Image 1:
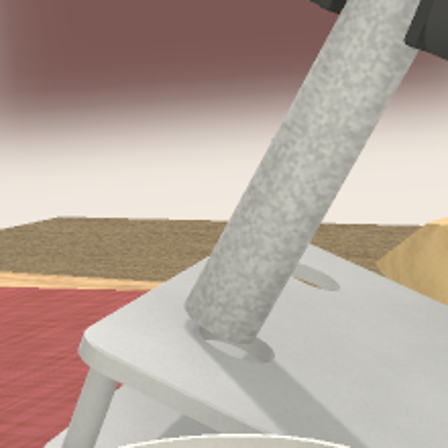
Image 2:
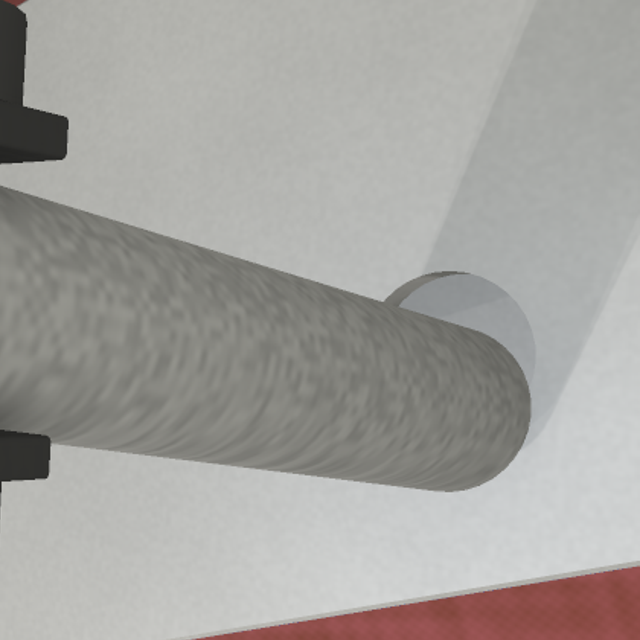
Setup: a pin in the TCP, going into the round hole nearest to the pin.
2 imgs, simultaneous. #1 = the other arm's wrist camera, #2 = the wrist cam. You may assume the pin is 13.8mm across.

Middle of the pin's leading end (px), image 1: (219, 322)
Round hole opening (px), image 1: (237, 342)
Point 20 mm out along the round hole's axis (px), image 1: (279, 238)
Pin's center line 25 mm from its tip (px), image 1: (287, 198)
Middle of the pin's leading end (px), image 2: (444, 408)
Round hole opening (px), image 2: (445, 354)
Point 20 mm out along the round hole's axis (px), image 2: (336, 347)
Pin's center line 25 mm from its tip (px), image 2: (278, 372)
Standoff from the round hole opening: 2 mm
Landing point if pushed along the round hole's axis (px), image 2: (453, 408)
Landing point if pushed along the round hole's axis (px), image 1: (215, 330)

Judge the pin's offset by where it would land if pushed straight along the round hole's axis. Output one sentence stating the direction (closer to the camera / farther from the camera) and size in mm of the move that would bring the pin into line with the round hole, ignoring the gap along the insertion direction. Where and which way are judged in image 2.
Move it 1 mm farther from the camera.

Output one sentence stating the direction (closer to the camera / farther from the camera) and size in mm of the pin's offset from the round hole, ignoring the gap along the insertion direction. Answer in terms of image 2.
The pin is 1 mm closer to the camera.

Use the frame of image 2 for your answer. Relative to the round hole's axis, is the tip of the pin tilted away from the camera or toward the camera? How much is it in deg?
Toward, 4°

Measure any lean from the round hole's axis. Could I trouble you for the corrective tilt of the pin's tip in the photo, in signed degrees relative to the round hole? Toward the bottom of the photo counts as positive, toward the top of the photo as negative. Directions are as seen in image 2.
-6°

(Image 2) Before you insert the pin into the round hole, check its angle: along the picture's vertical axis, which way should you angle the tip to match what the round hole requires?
Up
